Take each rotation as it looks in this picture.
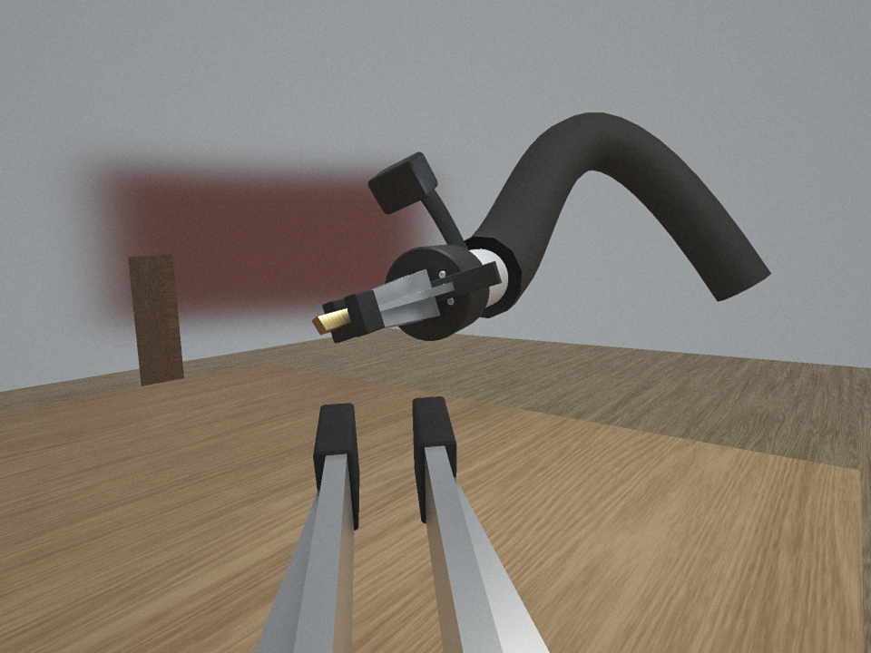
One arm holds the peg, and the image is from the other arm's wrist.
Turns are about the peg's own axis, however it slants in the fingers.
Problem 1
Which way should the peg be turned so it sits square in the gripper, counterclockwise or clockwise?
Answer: clockwise
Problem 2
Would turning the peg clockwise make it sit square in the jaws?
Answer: yes
